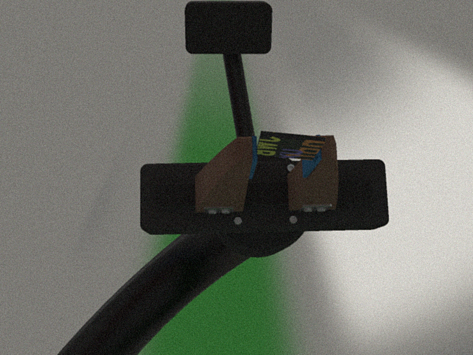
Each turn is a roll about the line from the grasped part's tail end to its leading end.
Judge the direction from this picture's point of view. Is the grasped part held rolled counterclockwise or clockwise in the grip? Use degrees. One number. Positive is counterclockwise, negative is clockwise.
-6.7
